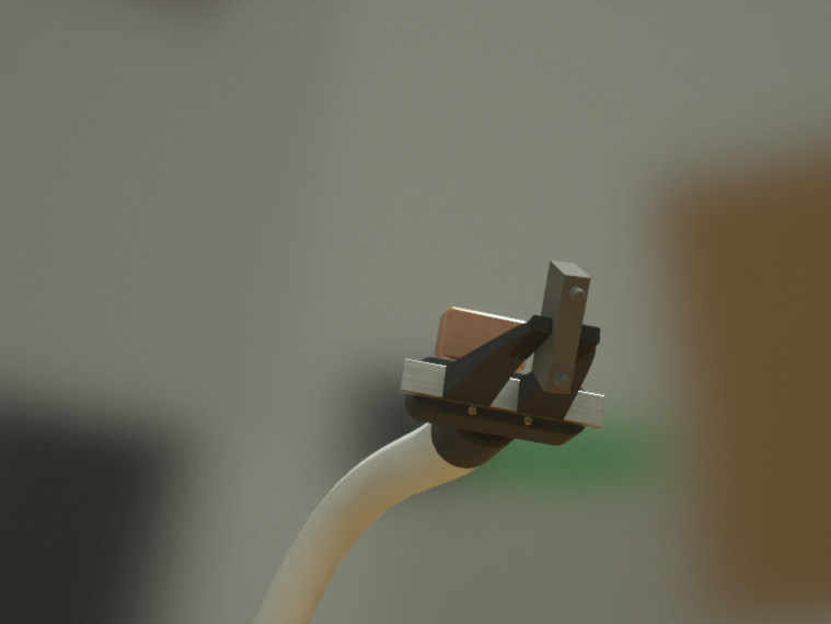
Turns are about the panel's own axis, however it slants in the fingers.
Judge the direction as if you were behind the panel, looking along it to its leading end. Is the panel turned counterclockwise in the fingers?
no
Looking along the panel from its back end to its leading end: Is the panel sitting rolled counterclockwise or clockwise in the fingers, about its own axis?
clockwise
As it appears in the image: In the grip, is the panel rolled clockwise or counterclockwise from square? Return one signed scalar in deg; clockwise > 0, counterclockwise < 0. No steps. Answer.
-5
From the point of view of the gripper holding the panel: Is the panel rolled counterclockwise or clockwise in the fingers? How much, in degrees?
clockwise, 5°
